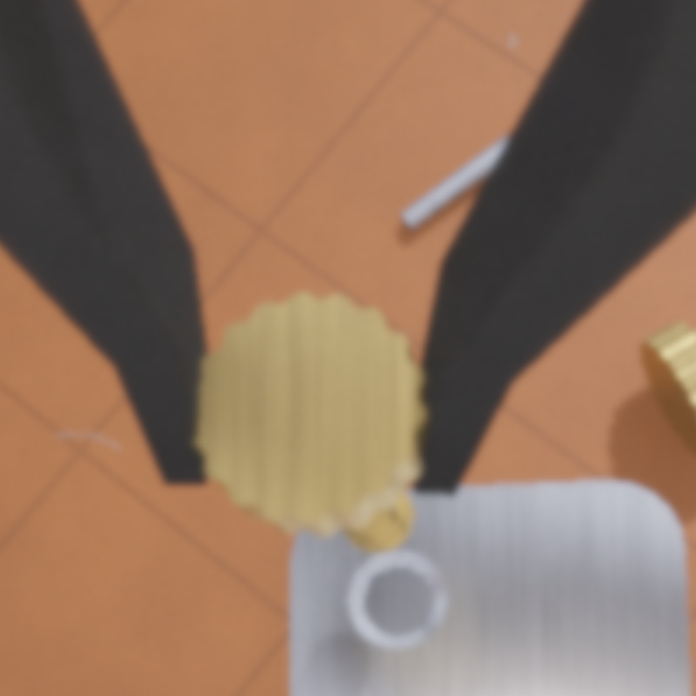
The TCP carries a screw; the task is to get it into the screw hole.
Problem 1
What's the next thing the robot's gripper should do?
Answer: Move the screw 6.7 mm toward the bottom of the picture. Then push it straight in.
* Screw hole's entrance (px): (397, 599)
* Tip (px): (378, 519)
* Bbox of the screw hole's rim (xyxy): [361, 563, 433, 634]
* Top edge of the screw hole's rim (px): (397, 563)
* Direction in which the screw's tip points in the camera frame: [0.17, 0.13, 0.98]
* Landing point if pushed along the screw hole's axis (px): (397, 555)
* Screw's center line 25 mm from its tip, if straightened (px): (352, 467)
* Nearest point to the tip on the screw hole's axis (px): (379, 567)
